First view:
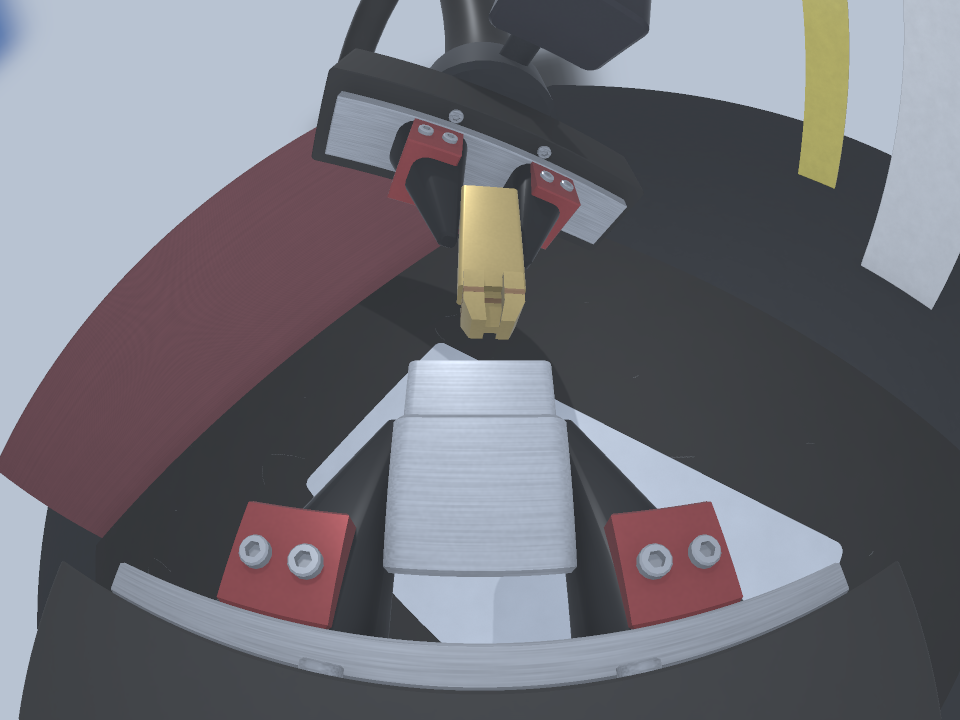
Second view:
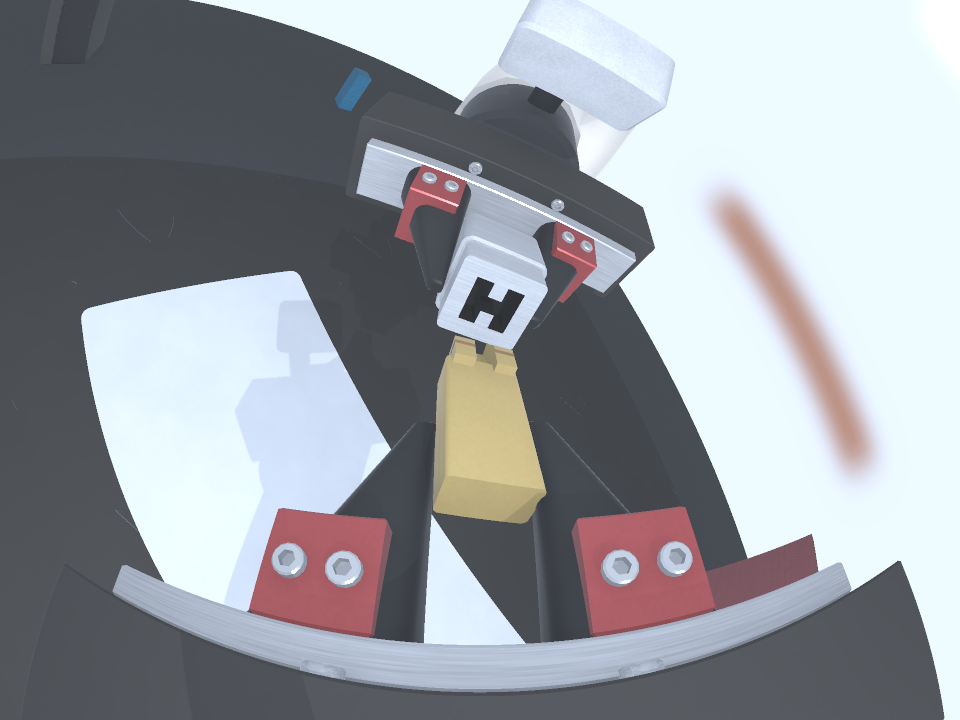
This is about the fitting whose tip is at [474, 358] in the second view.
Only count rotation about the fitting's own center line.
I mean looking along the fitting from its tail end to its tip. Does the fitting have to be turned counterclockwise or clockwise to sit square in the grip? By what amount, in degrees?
Counterclockwise, 18°
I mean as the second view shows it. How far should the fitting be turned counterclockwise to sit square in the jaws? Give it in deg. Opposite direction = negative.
18
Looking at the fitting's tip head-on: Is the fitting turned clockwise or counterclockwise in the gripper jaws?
Counterclockwise
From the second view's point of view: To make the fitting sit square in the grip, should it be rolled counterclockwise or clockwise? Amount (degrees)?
Counterclockwise, 18°
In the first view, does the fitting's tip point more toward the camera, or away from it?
Toward
